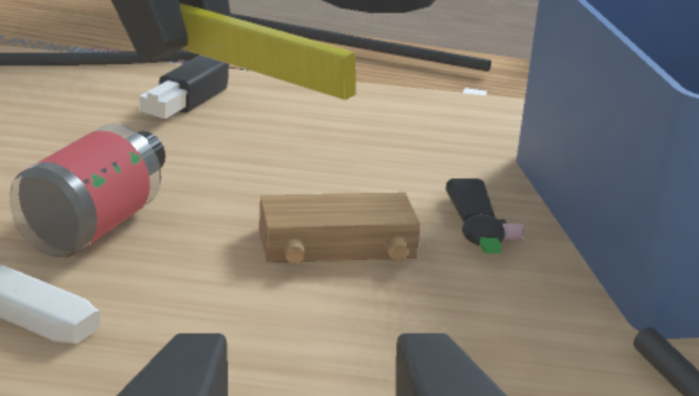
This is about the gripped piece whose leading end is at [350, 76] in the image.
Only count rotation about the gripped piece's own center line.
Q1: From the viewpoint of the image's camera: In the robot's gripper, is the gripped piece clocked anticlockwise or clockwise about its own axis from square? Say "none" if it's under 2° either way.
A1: Anticlockwise
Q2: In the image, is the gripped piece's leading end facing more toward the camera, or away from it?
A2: Toward
